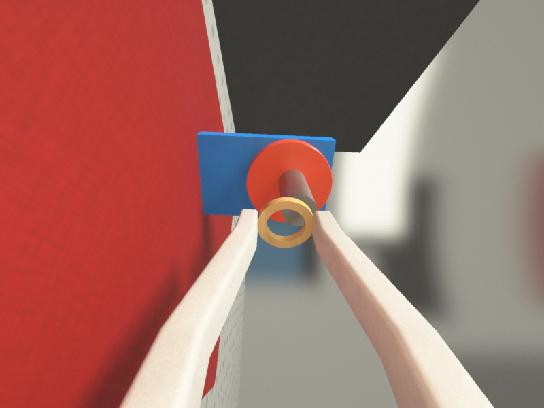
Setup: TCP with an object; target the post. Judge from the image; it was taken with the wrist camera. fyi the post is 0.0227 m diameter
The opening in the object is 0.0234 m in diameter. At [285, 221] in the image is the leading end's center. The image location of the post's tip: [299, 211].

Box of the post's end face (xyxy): [282, 195, 317, 226]
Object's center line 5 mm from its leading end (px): [285, 225]
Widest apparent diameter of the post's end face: 35 px
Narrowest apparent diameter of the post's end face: 31 px
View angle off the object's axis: 35 degrees
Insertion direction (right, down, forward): [-0.01, -0.43, 0.90]
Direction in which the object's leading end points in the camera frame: [-0.01, -0.51, 0.86]
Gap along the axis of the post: 9.4 mm
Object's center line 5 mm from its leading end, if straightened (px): [285, 225]
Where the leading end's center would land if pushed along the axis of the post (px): [284, 213]
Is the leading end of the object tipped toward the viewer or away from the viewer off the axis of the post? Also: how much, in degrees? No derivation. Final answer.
5 degrees toward
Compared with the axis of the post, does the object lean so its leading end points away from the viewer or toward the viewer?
Toward
